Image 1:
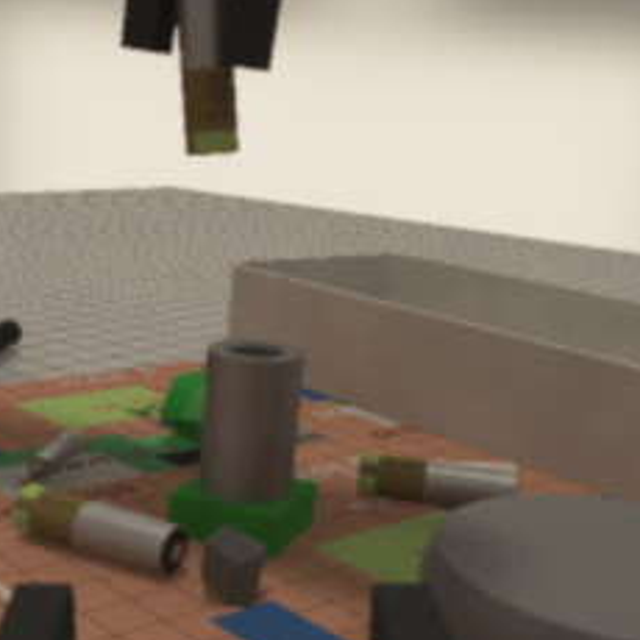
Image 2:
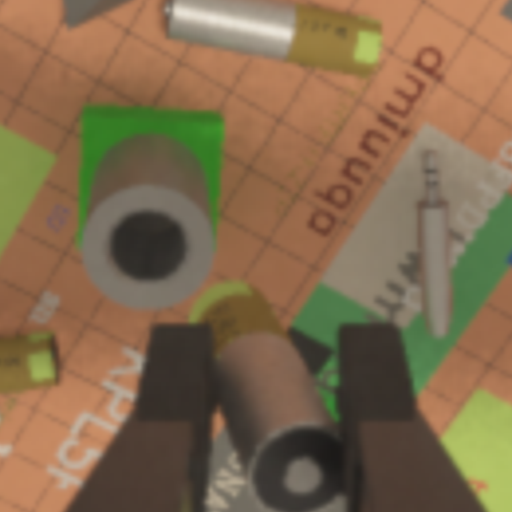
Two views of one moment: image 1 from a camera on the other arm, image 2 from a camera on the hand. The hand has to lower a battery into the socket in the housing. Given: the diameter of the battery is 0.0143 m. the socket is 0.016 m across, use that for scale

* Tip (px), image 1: (212, 154)
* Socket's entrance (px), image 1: (256, 349)
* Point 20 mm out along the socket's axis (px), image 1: (261, 278)
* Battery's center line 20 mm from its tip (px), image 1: (207, 74)
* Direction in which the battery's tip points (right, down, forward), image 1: [0.06, 0.95, 0.31]
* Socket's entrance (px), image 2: (148, 249)
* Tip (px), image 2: (230, 320)
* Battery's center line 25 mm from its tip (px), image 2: (261, 386)
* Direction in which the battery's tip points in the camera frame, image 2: [-0.22, -0.33, 0.92]
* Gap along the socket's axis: 5.22 cm
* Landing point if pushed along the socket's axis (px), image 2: (216, 218)
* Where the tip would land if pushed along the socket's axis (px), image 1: (200, 347)

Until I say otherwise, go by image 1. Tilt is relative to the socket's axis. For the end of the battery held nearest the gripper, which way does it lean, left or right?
left

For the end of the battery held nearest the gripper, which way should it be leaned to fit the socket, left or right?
right

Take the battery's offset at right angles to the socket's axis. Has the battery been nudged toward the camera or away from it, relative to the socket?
Toward it

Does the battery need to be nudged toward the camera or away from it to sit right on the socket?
Away from it

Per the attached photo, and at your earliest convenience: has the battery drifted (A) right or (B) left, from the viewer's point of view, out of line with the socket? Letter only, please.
B

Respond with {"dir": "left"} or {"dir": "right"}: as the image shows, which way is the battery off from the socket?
{"dir": "left"}

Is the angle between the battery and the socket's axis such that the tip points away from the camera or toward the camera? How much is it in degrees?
1.9° toward
